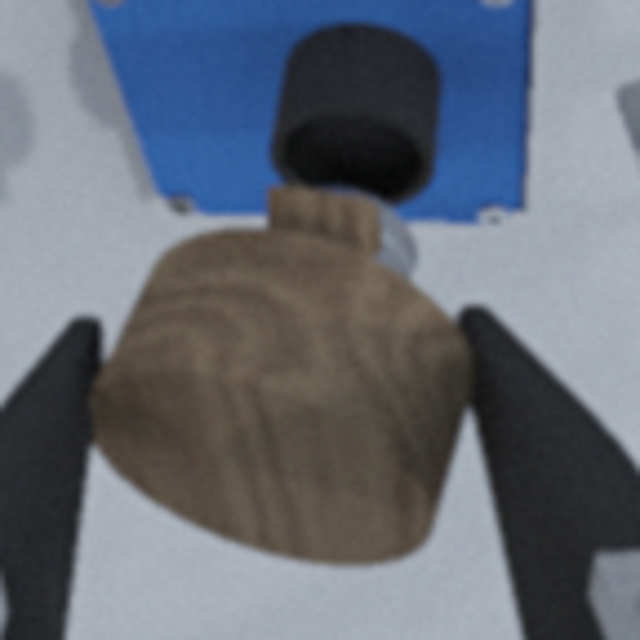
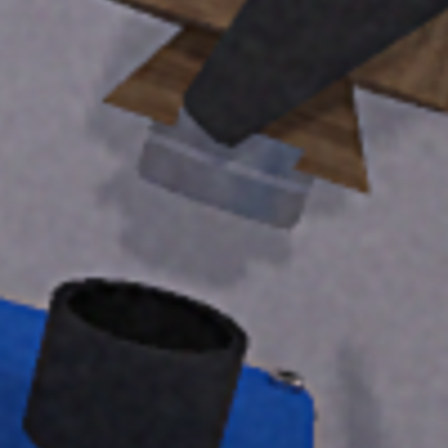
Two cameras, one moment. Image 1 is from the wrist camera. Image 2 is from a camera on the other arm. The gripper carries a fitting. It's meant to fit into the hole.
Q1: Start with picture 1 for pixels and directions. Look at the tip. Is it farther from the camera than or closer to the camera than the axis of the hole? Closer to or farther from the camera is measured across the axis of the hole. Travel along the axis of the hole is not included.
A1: Closer
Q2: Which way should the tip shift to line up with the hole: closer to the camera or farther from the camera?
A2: Farther
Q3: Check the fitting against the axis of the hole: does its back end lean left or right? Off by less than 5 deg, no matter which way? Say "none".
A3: Left
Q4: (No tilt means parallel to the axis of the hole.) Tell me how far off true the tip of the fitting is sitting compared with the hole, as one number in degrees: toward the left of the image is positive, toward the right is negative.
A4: -10°
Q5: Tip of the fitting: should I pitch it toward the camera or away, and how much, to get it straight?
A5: Toward, 3°
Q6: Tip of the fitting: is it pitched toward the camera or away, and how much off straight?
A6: Away, 3°
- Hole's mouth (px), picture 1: (351, 161)
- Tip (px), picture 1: (348, 235)
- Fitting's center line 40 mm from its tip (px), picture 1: (273, 429)
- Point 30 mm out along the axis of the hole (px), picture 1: (333, 298)
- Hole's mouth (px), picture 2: (150, 316)
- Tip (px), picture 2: (214, 201)
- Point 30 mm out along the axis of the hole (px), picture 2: (197, 129)
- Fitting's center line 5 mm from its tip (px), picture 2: (226, 169)
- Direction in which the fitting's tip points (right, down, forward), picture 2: [-0.33, 0.94, 0.12]
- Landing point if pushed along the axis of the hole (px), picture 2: (181, 328)
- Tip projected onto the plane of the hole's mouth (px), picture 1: (359, 144)
